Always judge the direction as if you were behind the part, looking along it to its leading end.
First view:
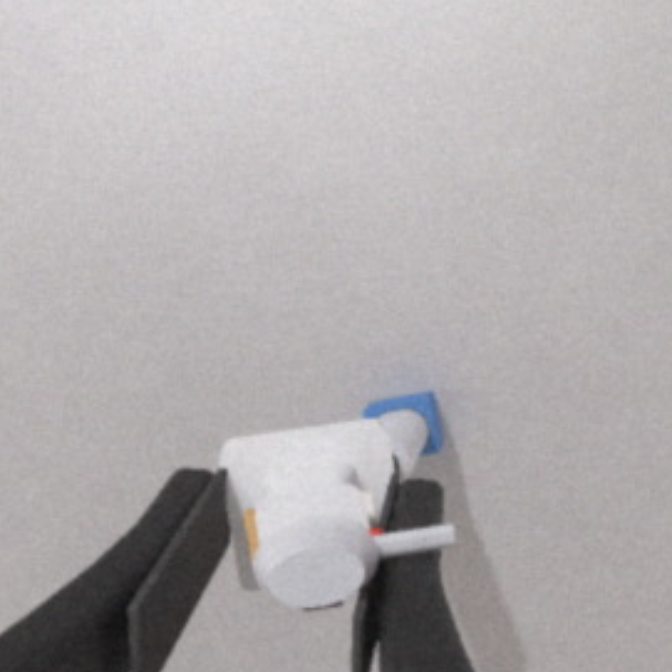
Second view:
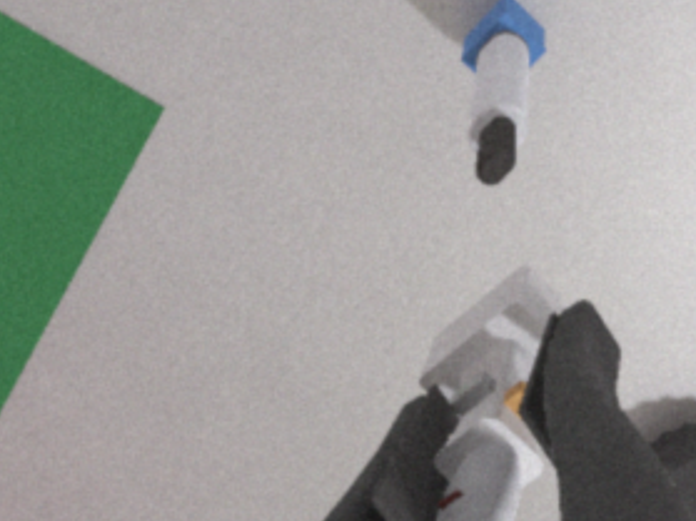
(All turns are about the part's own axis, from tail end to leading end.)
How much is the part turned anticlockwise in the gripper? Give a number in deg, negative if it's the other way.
10.4
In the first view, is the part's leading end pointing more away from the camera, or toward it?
away
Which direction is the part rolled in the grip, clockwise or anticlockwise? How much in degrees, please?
anticlockwise, 10.4°
